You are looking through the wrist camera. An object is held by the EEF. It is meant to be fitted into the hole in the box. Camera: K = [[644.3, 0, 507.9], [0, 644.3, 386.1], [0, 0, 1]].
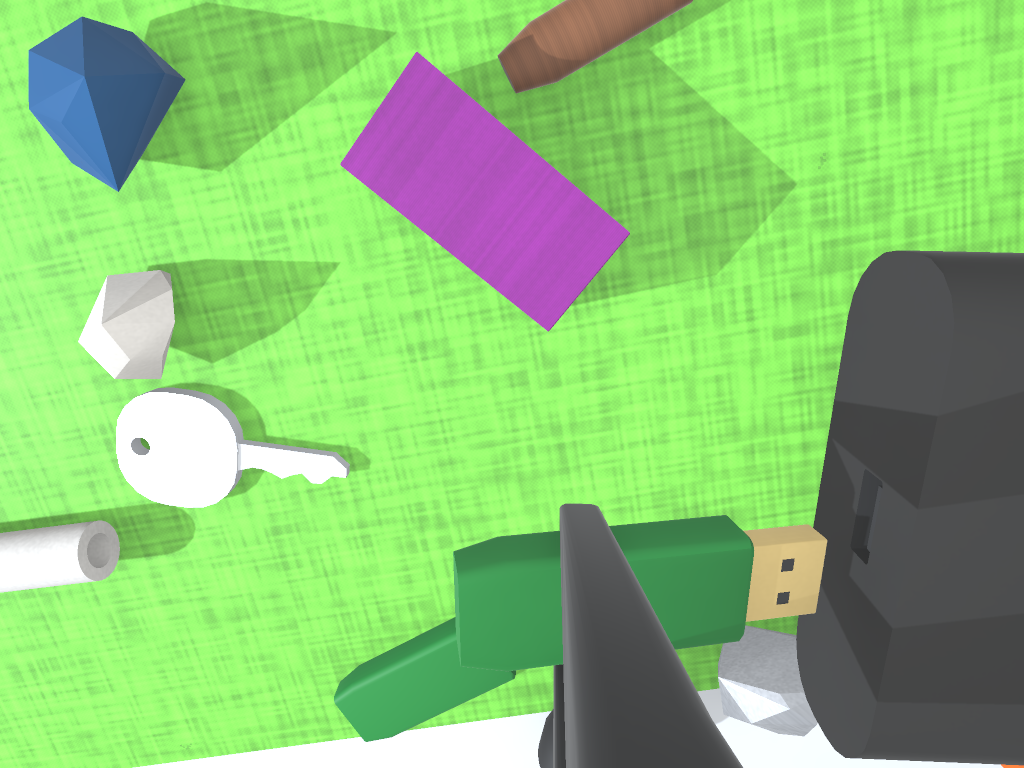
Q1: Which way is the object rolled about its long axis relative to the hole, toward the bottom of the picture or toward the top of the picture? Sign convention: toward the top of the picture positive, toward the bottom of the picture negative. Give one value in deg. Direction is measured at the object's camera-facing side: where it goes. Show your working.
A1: Across its tip, its midline runs from [807, 604] to [818, 531]
Matched to the hole, that would run from [807, 604] to [818, 530]
So it's rolled about 1° toward the bottom of the picture
Final answer: -1

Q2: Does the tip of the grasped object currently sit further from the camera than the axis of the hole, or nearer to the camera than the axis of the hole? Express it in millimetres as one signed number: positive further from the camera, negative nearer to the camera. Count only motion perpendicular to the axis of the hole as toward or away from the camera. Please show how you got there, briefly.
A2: Tip at [812, 568], hole at [865, 516]
Gap along the axis ≈ 5.8 mm
Pushed straight in, it lands at [854, 569]
Its miss has a component of 16.3 px further from the camera
Scale that way ≈ 3.66 px/mm
Offset = 16.3 / 3.66 = 4.5 mm
Final answer: 4.5

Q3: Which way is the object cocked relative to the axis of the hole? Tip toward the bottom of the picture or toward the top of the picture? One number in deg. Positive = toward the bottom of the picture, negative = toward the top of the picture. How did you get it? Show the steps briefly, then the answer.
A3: Tip at [812, 568]
50 mm back along its center line: [463, 607]
If it were straight, that would be at [463, 556]
The difference has a component of 46.4 px toward the bottom of the picture
At about 7.59 px/mm, that's 46.4 / 7.59 = 6.1 mm
Its tail end leans asin(6.1 / 50) = 7° that way, so its tip points toward the top of the picture
Final answer: -7

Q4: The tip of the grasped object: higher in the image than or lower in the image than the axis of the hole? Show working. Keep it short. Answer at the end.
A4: Tip at [812, 568], hole at [865, 516]
Gap along the axis ≈ 5.8 mm
Pushed straight in, it lands at [854, 569]
Its miss has a component of 54.0 px toward the bottom of the picture
Scale that way ≈ 7.36 px/mm
Offset = 54.0 / 7.36 = 7.3 mm
Final answer: Lower

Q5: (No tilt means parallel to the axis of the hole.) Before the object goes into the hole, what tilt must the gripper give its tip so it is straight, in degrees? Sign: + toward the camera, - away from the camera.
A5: +10°

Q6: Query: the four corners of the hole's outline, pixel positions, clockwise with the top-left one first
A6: [864, 467], [883, 482], [867, 565], [850, 547]

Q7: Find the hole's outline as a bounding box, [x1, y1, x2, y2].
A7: [850, 467, 883, 565]

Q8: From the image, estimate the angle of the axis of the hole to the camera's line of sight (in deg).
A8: 63°

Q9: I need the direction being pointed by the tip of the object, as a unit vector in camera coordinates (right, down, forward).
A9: [0.99, -0.06, 0.16]

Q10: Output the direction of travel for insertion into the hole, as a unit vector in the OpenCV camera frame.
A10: [1.00, 0.03, -0.03]
